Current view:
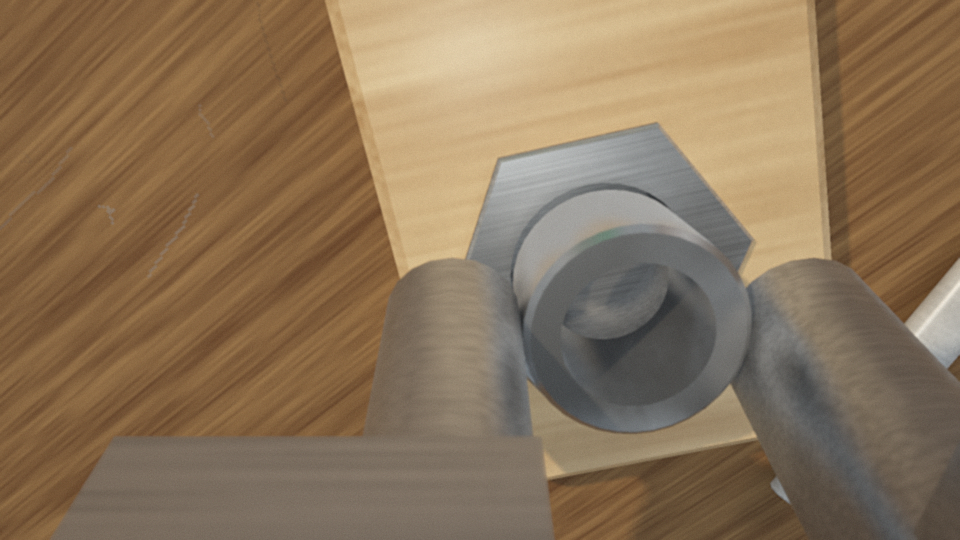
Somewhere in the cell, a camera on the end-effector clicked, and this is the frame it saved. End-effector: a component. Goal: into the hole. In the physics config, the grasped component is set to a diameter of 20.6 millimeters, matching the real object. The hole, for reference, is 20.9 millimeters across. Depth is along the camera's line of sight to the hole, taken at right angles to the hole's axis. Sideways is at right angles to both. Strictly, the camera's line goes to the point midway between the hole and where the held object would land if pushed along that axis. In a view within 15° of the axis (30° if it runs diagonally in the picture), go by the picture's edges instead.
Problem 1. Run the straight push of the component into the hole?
Yes. It's lined up and straight, so push it straight in.
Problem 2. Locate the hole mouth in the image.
(601, 272)
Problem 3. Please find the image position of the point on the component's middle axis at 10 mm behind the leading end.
(625, 315)
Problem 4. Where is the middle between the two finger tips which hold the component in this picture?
(619, 322)
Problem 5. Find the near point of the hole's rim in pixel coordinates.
(556, 197)
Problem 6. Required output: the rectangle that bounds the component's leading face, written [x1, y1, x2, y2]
[513, 190, 699, 365]
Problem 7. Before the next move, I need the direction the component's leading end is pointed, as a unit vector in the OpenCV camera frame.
[0.00, -0.30, 0.95]
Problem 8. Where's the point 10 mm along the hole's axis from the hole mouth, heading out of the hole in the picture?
(619, 304)
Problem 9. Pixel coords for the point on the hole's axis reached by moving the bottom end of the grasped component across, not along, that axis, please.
(605, 280)
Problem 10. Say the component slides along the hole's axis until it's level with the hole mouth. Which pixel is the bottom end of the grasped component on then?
(601, 273)
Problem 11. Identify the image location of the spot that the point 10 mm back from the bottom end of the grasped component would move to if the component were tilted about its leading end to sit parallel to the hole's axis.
(625, 315)
